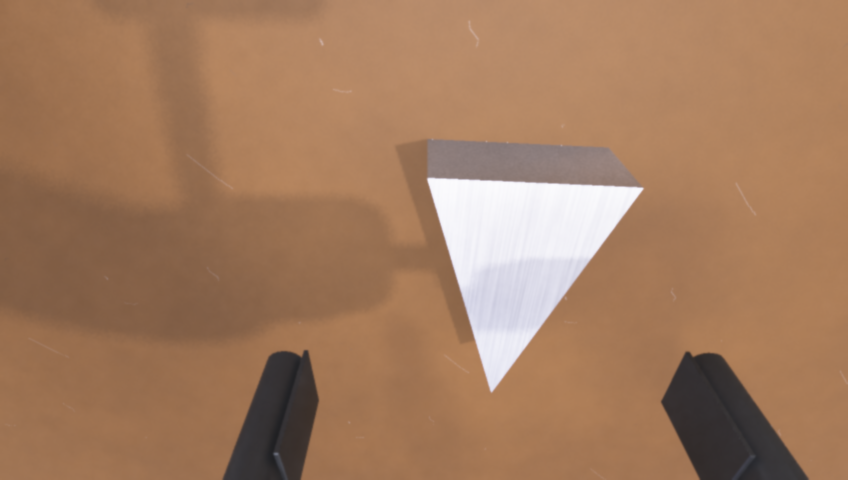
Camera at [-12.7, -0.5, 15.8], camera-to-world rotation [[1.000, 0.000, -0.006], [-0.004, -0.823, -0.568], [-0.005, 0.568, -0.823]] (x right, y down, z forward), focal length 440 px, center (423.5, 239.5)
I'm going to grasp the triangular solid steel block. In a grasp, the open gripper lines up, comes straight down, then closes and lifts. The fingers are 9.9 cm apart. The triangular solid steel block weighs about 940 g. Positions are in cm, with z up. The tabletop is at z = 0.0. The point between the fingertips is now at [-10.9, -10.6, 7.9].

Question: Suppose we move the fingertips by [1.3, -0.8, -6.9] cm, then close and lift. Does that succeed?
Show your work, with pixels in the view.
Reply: Open fingertips: [383, 252] and [621, 253]
Their height above the table: 1.0 cm
Way in: clear.
The fingers overlap it by 2.3 cm from their tips.
Width at the pads: 4.7 cm
Once gripped, the pads press on it about 20° from head-on.
Weight: about 940 g
Center of mass: [510, 244], 0.8 cm horizontally from the middle of where it's gripped
The pads can hold that.
Answer: Yes

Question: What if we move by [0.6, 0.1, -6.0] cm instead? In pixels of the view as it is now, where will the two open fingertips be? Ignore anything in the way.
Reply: [361, 247] and [617, 248]

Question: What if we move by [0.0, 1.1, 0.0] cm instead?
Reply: [307, 348] and [685, 349]

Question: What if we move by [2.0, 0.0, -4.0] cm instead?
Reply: [395, 281] and [676, 282]

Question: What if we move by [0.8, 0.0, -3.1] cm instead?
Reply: [357, 300] and [654, 301]
